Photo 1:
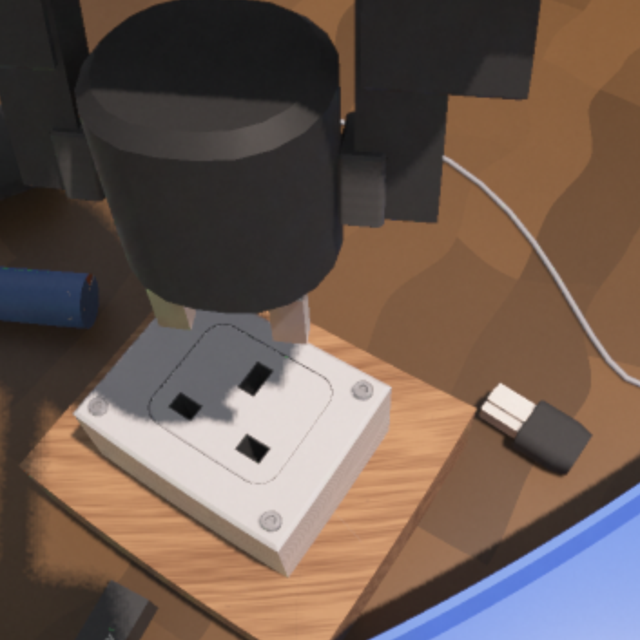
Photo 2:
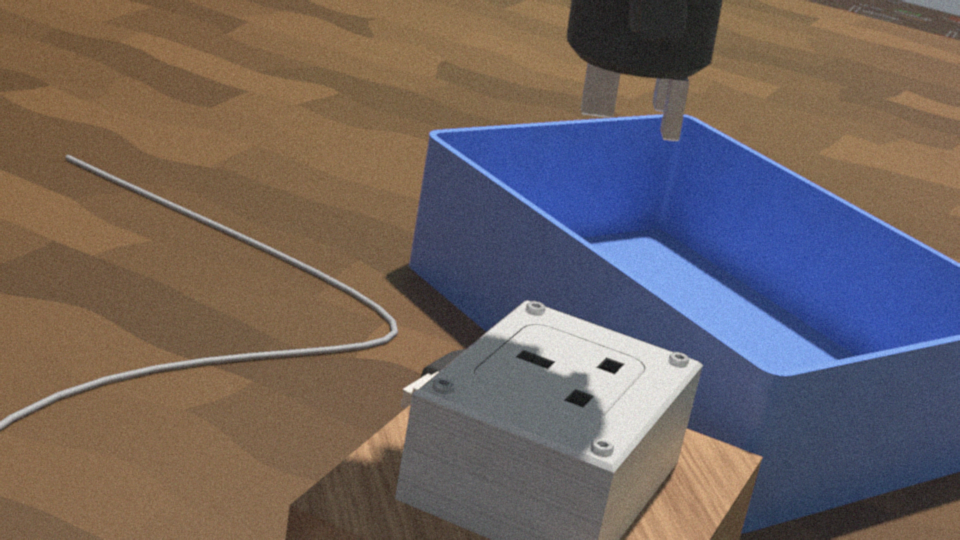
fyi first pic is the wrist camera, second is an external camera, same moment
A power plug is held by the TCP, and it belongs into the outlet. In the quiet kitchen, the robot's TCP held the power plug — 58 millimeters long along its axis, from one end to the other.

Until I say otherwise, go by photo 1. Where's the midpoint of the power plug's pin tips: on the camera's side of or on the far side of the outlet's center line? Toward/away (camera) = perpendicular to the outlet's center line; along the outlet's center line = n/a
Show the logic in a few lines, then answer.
Photo 1: bottom at (244, 287), outlet at (239, 400)
Photo 2: bottom at (626, 117), outlet at (561, 369)
Let g be the gap along the axis, d the offset away from photo 1's camera, and s the offset to the right in photo 1
s ≈ 7.7 mm
In photo 1 it looks 20.8 mm out along the axis: 0.43 g + 0.9 d - 0.04 s = 20.8
In photo 2 it looks 64.0 mm out along the axis: 0.89 g - 0.24 d + 0.39 s = 64.0
Solving: g = 66.3 mm, d = -8.2 mm
Answer: camera's side
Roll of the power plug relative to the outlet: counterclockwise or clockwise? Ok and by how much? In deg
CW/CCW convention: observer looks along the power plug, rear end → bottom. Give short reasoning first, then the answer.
Across its bottom, its midline runs from (174, 279) to (316, 294)
Matched to the outlet, that would run from (187, 256) to (304, 320)
So it's rolled about 25° counterclockwise
Answer: 25° counterclockwise
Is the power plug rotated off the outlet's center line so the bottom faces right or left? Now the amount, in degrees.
1° left
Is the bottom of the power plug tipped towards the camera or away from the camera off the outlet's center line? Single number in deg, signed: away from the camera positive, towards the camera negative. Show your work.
Bottom at (244, 287)
50 mm back along its center line: (210, 98)
If it were straight, that would be at (204, 108)
The difference has a component of 9.1 px away from the camera
At about 4.7 px/mm, that's 9.1 / 4.7 = 1.9 mm
Its rear end leans asin(1.9 / 50) = 2° that way, so its bottom points towards the camera
Answer: -2
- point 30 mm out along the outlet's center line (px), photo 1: (223, 348)
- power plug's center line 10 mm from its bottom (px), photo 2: (633, 79)
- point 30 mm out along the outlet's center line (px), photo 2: (583, 265)
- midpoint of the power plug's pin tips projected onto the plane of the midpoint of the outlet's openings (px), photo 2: (576, 352)
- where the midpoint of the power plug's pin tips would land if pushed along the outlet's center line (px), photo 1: (275, 419)
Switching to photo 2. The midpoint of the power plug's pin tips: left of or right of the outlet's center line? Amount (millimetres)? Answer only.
2.9 mm right
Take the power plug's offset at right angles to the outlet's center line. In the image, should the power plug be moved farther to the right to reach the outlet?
No
